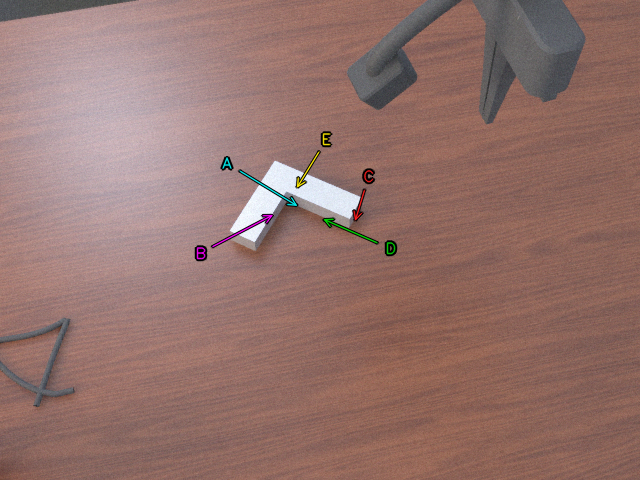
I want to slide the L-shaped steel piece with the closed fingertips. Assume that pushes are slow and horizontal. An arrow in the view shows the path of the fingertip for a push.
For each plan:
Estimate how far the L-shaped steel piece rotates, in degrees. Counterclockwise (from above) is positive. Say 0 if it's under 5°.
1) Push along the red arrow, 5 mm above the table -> -16
